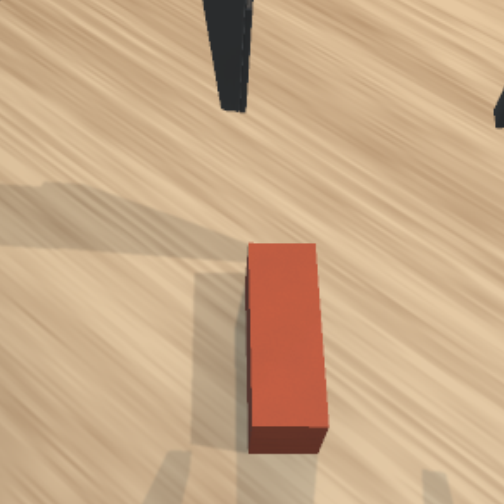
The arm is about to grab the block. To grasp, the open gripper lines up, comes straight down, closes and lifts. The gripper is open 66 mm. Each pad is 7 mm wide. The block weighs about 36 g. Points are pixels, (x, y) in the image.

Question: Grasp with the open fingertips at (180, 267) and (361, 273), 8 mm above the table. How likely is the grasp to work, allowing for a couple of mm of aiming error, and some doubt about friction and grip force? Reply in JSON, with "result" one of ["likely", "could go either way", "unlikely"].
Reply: {"result": "could go either way"}
